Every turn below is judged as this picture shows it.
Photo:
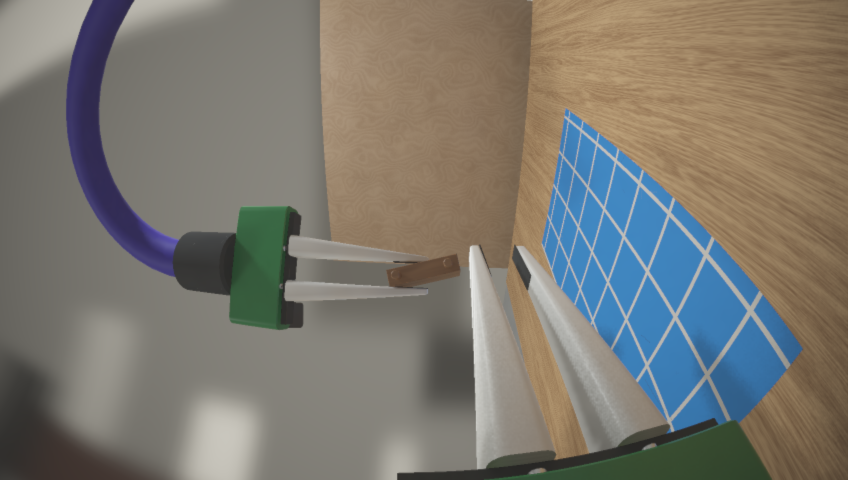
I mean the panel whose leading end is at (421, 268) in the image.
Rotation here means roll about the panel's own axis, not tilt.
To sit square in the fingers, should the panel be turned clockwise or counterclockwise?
clockwise

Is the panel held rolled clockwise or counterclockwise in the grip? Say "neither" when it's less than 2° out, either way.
counterclockwise
